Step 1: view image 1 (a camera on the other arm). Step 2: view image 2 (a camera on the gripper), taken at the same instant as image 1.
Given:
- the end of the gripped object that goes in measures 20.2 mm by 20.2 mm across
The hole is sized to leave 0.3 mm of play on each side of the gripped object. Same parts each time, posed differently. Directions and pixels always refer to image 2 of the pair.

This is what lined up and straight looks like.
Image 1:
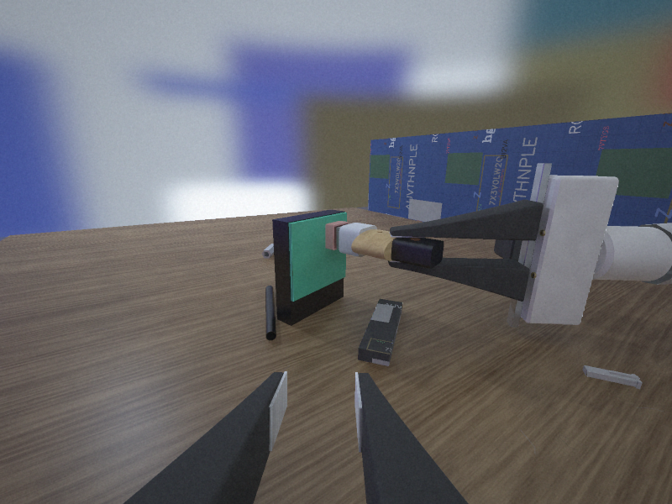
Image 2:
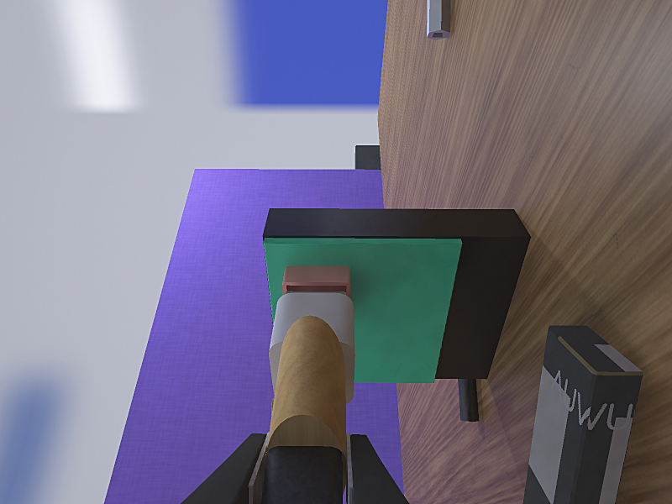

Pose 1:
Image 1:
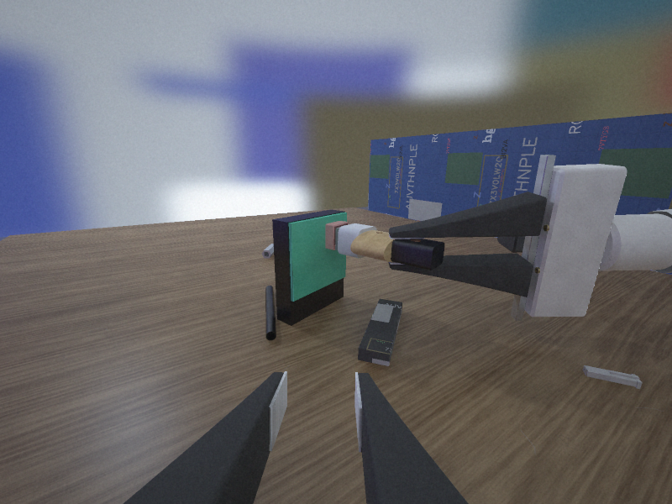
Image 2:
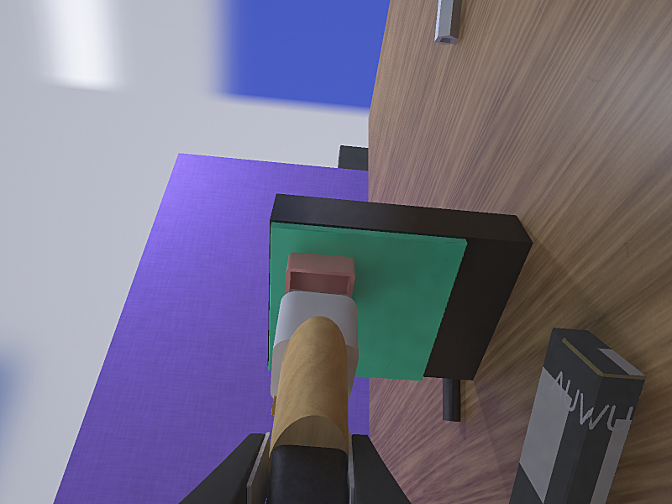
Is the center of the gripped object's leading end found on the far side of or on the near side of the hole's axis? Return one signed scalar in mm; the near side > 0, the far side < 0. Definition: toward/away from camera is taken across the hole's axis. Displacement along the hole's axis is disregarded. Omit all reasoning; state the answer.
-3.7

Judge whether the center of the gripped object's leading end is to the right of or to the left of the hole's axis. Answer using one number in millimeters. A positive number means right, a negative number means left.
-0.2

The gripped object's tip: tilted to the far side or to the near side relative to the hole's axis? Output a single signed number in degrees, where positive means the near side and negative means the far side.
0.0

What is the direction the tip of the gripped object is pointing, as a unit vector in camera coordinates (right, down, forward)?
[0.01, -0.58, 0.81]

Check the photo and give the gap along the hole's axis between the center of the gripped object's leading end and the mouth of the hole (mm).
4.0
